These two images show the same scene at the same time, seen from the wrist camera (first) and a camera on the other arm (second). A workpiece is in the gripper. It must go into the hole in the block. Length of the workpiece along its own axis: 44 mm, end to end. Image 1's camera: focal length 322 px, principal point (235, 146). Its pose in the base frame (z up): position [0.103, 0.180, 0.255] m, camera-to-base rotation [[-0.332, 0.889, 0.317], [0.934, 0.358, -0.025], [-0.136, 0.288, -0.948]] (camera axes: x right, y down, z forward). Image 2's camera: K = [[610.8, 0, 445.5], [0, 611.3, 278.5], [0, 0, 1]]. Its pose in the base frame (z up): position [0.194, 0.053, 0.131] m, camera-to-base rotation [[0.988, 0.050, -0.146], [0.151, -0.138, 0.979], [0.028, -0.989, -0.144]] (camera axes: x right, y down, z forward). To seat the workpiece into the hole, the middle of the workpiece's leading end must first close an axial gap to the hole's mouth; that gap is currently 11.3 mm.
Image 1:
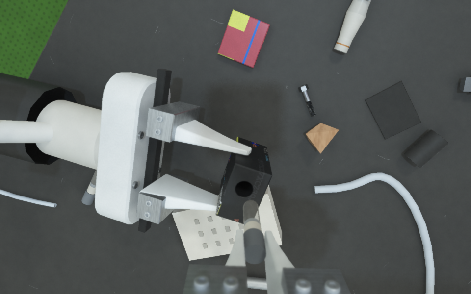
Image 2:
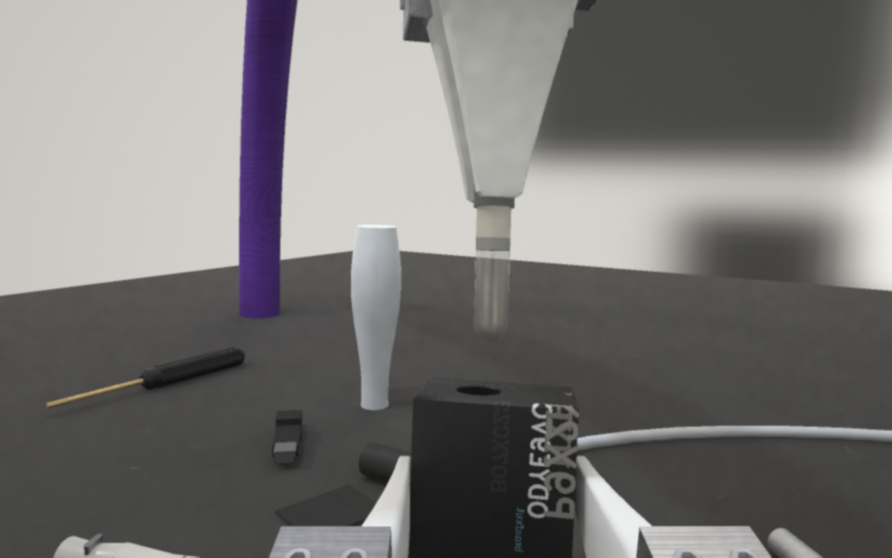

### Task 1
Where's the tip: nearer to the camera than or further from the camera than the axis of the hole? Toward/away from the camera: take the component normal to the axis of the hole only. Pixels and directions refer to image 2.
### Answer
further

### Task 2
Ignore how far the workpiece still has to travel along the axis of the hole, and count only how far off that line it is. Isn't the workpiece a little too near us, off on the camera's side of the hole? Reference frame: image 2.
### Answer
No

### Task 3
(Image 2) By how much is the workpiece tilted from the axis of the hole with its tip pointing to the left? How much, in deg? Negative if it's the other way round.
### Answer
-1
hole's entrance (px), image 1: (244, 189)
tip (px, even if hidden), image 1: (250, 204)
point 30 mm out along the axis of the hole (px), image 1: (244, 216)
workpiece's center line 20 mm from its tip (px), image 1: (252, 223)
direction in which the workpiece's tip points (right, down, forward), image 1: [0.00, -0.31, 0.95]
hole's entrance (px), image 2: (478, 390)
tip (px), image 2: (490, 339)
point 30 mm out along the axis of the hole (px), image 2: (484, 261)
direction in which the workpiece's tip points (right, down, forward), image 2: [-0.03, 1.00, 0.01]
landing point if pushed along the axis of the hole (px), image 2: (488, 387)
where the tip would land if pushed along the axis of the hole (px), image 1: (250, 194)

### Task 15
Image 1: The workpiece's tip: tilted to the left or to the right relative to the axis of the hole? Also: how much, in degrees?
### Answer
1 deg left

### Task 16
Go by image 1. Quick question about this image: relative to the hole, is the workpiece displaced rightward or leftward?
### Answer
It's displaced rightward.

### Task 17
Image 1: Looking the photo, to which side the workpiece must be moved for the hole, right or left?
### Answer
Left
